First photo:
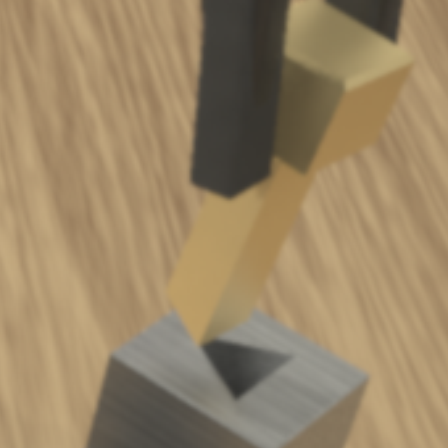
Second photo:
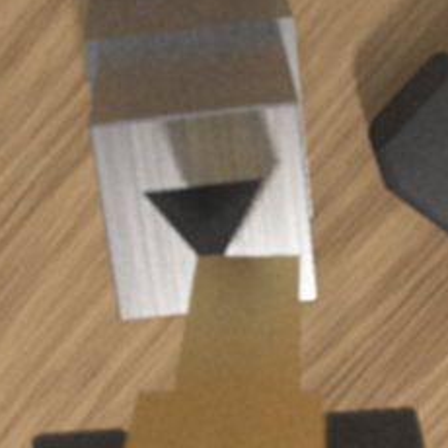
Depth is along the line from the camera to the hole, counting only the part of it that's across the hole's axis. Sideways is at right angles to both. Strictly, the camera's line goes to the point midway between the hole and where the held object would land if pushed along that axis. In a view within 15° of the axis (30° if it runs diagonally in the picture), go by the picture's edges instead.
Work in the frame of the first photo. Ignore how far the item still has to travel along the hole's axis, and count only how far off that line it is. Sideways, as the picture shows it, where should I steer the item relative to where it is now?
Further right
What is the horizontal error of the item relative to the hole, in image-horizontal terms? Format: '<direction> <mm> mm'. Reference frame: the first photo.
left 7.2 mm
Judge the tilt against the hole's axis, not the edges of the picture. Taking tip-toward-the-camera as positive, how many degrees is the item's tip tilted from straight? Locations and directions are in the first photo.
3.7 degrees
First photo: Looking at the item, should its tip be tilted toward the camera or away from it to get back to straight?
away
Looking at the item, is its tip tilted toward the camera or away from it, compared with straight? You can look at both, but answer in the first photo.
toward
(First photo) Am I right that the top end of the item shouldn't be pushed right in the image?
Yes
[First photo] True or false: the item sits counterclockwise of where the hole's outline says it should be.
False.
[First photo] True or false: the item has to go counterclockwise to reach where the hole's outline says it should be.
True.
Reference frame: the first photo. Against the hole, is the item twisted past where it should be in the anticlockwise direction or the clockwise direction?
clockwise
